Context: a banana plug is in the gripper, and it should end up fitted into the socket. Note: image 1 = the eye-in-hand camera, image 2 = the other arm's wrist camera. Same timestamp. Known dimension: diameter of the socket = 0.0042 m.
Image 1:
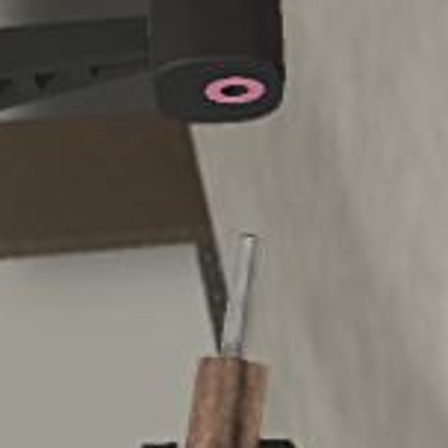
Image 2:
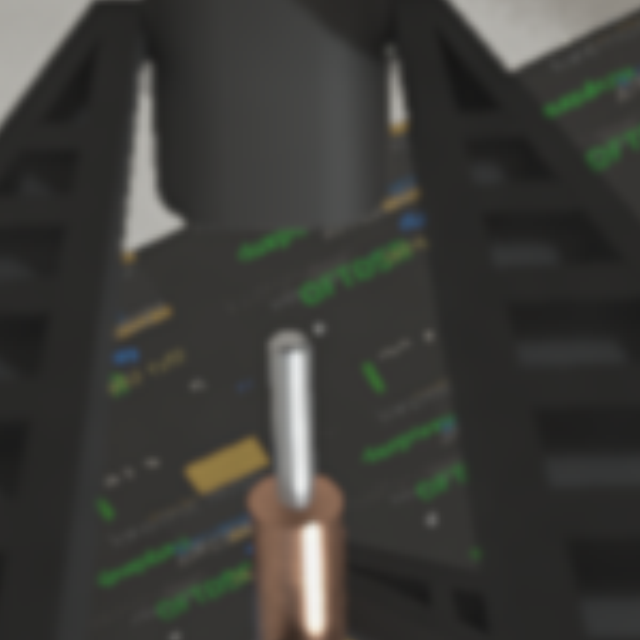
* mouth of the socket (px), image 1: (234, 90)
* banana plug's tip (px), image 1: (251, 237)
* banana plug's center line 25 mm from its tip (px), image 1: (226, 415)
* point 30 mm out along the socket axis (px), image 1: (243, 293)
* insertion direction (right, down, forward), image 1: [-0.04, -0.98, 0.21]
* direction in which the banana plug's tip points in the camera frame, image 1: [0.14, -0.97, 0.22]
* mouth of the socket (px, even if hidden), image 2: (284, 161)
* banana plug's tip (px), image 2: (289, 339)
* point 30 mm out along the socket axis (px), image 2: (292, 412)
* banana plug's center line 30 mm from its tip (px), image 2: (299, 605)
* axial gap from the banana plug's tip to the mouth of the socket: 22 mm
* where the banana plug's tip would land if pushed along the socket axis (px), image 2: (283, 153)
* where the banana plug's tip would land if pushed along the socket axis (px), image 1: (244, 90)
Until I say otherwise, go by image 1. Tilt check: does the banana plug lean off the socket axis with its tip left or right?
right
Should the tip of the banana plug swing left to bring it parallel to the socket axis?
yes
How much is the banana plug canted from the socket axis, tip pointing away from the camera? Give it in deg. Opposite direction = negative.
0.8
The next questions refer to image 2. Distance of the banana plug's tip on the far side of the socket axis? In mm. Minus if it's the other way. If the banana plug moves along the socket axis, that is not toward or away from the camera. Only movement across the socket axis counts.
1
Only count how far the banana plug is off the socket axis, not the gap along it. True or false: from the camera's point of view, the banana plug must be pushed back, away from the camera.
False
